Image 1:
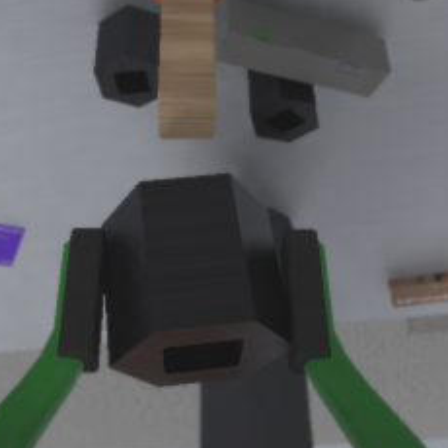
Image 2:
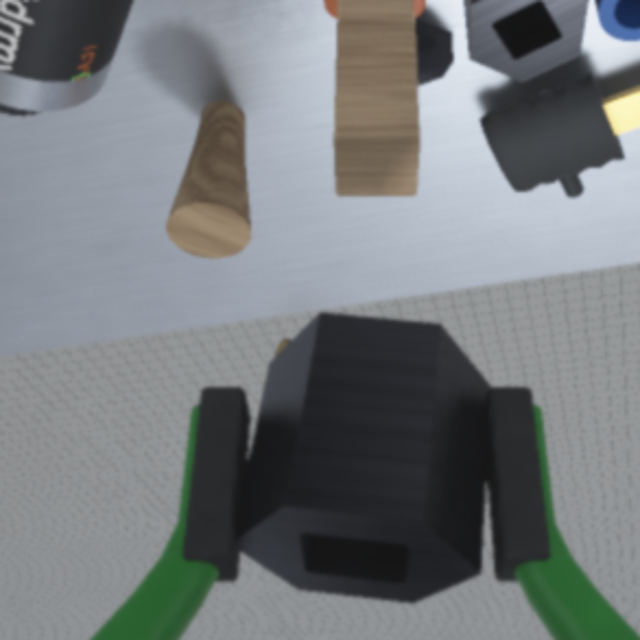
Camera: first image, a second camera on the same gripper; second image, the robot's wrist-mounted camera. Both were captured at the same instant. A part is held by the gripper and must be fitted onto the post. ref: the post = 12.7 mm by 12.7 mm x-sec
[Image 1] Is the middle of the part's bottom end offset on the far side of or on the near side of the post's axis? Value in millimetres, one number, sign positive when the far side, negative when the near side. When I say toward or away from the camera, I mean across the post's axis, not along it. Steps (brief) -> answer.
Image 1: leading end at [184, 215], post at [186, 122]
Image 2: leading end at [379, 372], post at [376, 167]
Let g be the gap along the axis, d the offset away from image 1's camera, and s the offset to the right in image 1
s ≈ -0.3 mm
In image 1 it looks 17.6 mm out along the axis: 0.79 g + 0.62 d = 17.6
In image 2 it looks 28.4 mm out along the axis: 0.71 g - 0.71 d - 0.01 s = 28.4
Solving: g = 30.1 mm, d = -9.9 mm
Final answer: -9.9
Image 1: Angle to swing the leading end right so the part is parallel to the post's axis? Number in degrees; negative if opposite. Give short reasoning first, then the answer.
Leading end at [184, 215]
20 mm back along its center line: [197, 315]
If it were straight, that would be at [183, 316]
The difference has a component of 14.0 px right
At about 5.82 px/mm, that's 14.0 / 5.82 = 2.4 mm
Its rear end leans asin(2.4 / 20) = 7° that way, so its leading end points left
Final answer: +7
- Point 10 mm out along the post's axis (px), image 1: [186, 158]
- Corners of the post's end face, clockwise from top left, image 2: [333, 136], [420, 136], [417, 196], [335, 196]
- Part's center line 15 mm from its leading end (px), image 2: [366, 469]
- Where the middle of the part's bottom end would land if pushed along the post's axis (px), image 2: [377, 212]
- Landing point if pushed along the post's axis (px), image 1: [185, 93]
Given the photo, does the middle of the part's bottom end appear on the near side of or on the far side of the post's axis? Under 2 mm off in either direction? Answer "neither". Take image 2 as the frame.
Far side
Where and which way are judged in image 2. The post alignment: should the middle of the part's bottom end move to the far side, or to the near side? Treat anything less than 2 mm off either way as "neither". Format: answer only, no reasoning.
Near side
